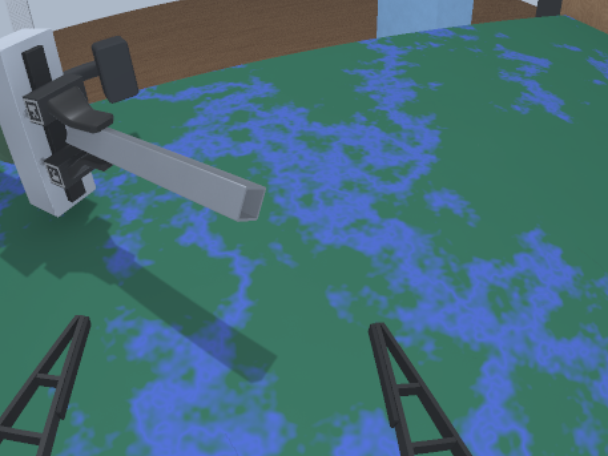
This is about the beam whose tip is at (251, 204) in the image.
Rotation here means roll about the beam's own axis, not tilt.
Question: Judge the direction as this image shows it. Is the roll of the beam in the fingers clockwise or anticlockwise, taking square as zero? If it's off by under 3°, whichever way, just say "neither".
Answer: Clockwise
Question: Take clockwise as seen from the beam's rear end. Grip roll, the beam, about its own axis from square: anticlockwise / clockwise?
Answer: Anticlockwise
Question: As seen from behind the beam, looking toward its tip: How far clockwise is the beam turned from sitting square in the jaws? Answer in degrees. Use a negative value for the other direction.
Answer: -32
